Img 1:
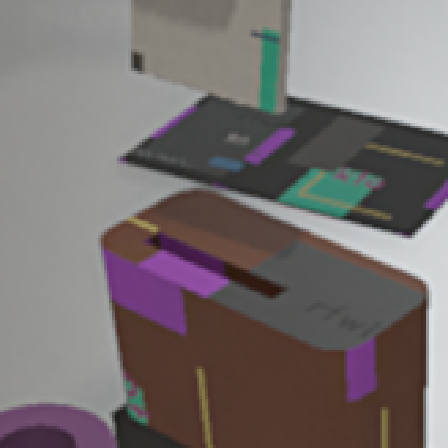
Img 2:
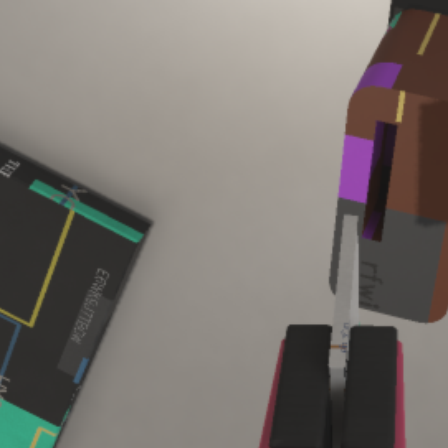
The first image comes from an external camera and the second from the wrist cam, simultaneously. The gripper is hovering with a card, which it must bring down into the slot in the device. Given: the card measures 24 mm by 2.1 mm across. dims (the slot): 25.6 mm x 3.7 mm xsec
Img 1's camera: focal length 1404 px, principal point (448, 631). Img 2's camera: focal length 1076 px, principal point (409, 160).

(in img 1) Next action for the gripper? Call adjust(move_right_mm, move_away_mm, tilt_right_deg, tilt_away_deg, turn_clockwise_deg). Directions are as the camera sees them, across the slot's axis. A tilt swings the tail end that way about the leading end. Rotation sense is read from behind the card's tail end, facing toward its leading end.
adjust(-1.4, -1.2, -8, -9, 6)
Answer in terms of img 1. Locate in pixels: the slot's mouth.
(214, 264)
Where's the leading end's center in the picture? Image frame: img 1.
(206, 90)
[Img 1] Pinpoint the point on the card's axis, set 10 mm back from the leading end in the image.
(209, 11)
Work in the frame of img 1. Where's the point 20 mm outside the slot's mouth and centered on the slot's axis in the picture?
(200, 133)
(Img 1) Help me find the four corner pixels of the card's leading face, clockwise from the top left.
(130, 70), (140, 68), (285, 112), (275, 114)
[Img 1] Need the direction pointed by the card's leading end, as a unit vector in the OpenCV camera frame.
[-0.13, 0.81, 0.57]
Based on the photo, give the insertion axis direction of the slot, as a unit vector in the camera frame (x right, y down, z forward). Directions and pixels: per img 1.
[-0.02, 0.70, 0.71]
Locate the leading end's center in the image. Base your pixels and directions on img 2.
(352, 276)
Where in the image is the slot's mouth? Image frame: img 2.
(378, 183)
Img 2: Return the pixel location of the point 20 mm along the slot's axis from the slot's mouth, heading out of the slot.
(349, 252)
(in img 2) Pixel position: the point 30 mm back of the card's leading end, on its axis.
(339, 421)
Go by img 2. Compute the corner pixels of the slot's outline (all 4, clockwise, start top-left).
(376, 120), (397, 125), (381, 242), (361, 237)
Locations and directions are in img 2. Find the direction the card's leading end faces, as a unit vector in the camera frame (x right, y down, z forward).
[0.01, -0.56, 0.83]
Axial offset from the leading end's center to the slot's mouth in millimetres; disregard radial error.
25.3 mm
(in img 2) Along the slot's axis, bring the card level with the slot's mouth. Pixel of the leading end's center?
(389, 186)
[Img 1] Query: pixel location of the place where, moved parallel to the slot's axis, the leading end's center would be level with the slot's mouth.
(223, 259)
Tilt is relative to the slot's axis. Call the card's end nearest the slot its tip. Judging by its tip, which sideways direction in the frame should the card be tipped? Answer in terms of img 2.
Right
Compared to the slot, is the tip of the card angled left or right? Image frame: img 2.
Left.
